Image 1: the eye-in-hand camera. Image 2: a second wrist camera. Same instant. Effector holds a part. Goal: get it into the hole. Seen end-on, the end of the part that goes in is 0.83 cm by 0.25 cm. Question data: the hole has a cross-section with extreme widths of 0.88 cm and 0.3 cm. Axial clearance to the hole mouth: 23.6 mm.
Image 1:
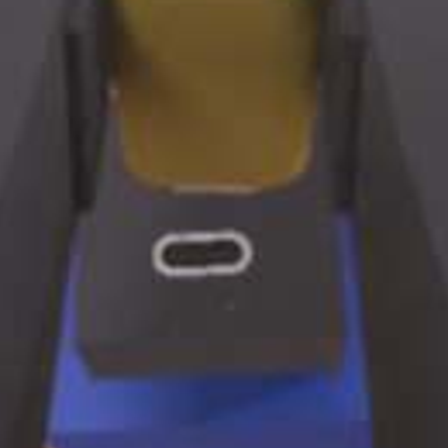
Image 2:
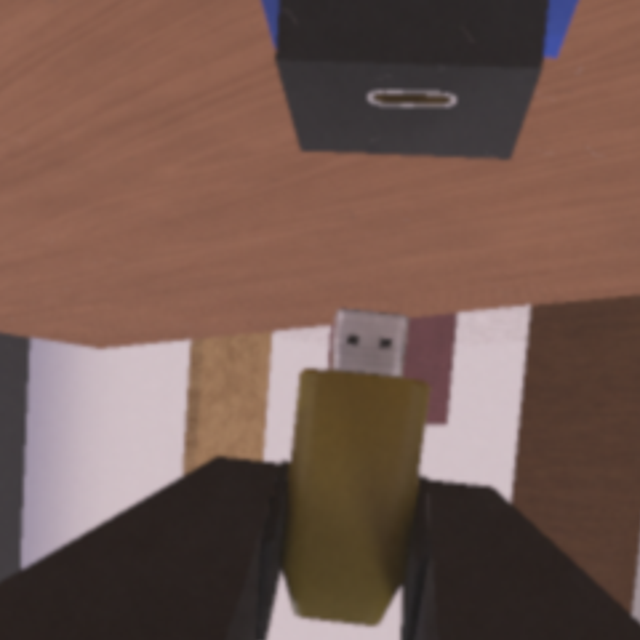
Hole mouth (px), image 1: (201, 253)
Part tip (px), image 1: (216, 179)
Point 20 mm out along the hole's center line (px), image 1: (191, 181)
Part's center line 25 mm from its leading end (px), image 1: (215, 27)
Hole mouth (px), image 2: (411, 98)
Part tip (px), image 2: (372, 312)
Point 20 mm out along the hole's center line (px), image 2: (396, 283)
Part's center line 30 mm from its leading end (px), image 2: (341, 573)
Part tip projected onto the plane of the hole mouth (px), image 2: (390, 92)
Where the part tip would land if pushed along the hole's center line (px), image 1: (225, 265)
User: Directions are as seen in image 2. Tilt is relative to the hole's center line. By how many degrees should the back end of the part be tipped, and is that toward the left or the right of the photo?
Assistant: 2°, toward the right.
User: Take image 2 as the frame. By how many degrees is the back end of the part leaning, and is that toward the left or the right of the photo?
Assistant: 2°, toward the left.
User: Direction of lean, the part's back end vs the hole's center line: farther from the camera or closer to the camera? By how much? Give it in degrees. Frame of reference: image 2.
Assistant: Farther, 3°
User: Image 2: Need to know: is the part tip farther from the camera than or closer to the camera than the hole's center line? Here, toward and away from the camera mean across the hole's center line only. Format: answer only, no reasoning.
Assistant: Closer
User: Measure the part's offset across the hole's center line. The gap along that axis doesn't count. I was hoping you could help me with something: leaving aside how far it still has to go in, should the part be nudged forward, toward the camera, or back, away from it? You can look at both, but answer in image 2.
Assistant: back
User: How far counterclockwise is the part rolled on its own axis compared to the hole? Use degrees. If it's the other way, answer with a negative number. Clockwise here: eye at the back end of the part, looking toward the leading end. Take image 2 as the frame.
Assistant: -3
